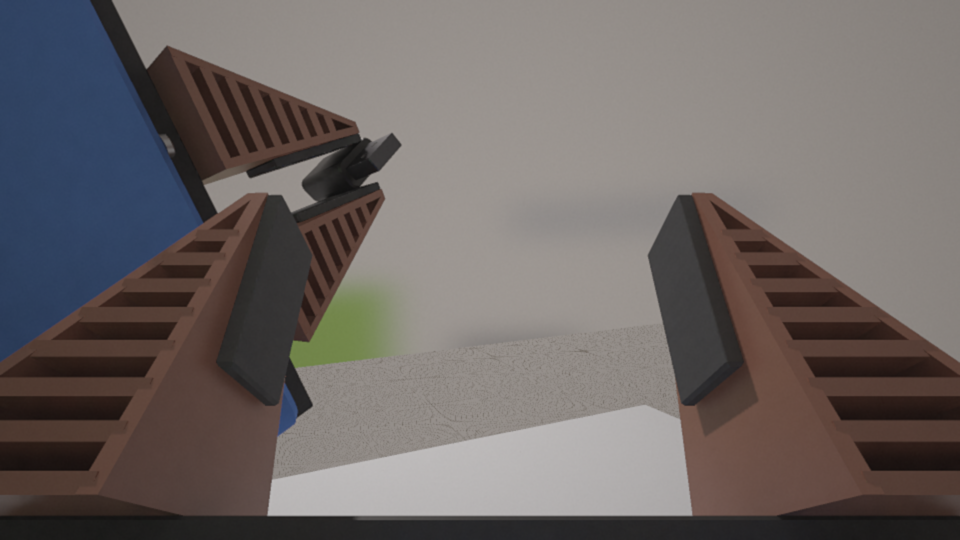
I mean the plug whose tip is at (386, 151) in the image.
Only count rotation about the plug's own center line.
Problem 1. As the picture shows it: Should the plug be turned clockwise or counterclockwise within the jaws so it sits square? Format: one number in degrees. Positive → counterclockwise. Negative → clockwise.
-22
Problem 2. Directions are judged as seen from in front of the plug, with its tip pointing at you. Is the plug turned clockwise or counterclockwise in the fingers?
Counterclockwise
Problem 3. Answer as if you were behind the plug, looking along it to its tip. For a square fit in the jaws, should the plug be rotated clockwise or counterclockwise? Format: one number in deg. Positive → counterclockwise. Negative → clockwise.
22
